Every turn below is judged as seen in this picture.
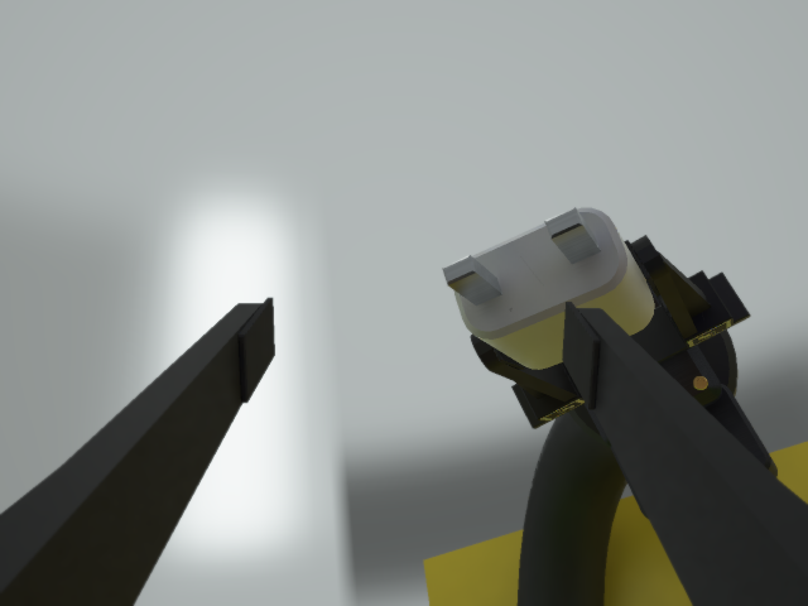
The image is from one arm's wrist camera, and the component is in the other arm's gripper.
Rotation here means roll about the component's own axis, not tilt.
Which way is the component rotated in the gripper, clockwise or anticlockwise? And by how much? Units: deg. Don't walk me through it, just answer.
Clockwise, 7 degrees
